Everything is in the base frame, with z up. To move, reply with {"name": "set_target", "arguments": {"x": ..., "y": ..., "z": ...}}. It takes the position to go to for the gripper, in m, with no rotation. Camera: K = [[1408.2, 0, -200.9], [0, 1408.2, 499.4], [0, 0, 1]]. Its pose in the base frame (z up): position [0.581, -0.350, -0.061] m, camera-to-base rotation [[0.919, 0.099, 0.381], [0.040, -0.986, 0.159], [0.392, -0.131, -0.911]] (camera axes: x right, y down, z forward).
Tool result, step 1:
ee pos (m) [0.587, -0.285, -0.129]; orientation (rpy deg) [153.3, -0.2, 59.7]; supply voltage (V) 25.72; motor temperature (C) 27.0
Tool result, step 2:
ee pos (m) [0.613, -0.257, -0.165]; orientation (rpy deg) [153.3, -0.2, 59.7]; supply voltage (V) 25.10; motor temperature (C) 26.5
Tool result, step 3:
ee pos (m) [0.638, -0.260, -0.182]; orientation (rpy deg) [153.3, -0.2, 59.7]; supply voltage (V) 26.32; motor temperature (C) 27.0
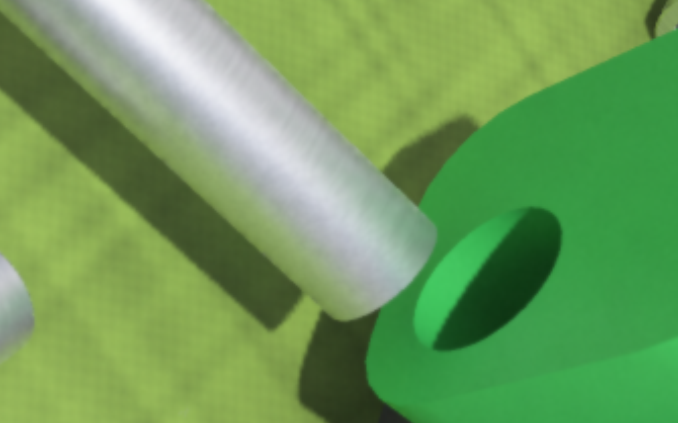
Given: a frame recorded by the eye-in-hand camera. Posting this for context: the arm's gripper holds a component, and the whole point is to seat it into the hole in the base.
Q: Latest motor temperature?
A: 27.0 C
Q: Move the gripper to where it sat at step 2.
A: {"name": "set_target", "arguments": {"x": 0.613, "y": -0.257, "z": -0.165}}
